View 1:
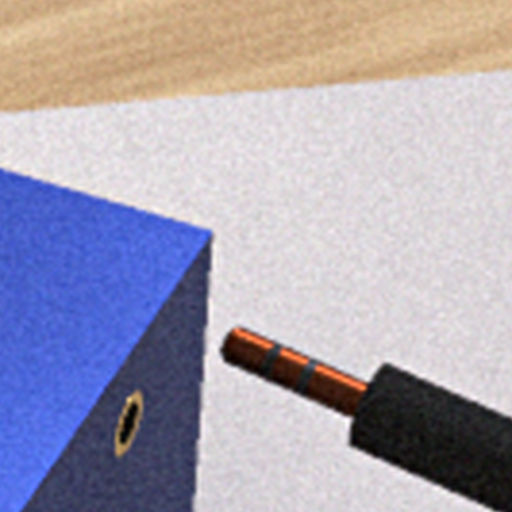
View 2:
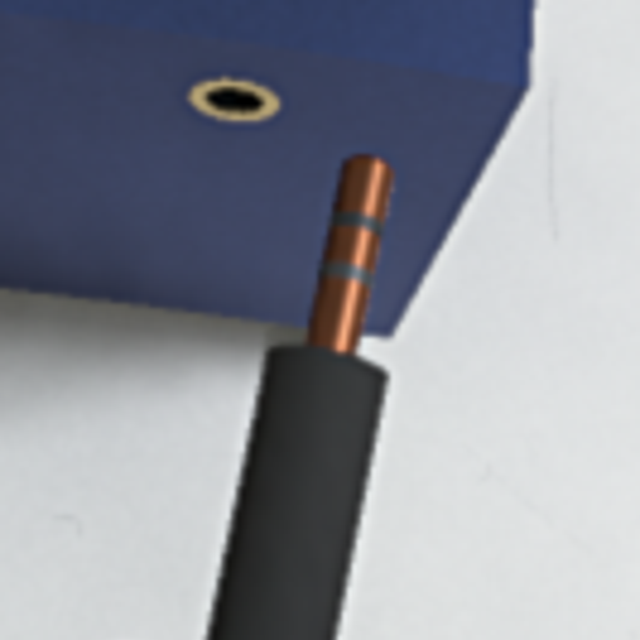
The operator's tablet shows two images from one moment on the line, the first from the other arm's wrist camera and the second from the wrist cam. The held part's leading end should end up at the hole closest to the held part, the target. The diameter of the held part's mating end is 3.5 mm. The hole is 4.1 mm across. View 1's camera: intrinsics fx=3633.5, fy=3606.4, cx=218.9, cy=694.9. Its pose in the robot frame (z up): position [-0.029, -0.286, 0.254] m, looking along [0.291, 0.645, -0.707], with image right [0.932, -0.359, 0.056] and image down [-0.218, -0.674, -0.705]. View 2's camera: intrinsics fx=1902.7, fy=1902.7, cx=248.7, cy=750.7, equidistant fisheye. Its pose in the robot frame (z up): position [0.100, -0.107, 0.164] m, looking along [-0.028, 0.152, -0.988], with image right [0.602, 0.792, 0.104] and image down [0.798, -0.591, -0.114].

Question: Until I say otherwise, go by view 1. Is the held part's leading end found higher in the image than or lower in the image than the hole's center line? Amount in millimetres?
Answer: 9.4 mm higher
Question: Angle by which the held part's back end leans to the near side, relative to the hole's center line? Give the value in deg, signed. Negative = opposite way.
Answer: 1
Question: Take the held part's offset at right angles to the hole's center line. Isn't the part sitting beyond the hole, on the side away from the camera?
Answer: Yes
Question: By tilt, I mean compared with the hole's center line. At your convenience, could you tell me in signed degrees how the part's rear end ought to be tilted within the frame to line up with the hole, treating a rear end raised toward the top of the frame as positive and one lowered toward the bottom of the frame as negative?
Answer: +7°
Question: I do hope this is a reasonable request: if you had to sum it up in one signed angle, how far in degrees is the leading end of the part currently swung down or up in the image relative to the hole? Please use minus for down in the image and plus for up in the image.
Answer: +7°
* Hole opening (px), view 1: (128, 423)
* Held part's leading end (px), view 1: (226, 341)
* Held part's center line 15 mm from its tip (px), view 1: (379, 409)
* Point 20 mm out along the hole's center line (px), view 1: (342, 489)
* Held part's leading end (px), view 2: (369, 161)
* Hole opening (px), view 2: (234, 100)
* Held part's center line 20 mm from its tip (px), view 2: (308, 455)
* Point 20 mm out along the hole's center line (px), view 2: (201, 376)
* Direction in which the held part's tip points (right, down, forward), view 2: [0.20, -0.98, 0.05]
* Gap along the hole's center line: 5.3 mm
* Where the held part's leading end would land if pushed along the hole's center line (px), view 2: (376, 89)
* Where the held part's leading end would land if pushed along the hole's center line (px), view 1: (170, 324)
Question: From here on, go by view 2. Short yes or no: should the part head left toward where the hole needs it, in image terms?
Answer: Yes
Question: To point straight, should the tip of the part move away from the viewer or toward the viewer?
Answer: away
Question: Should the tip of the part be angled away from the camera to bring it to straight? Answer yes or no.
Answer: yes
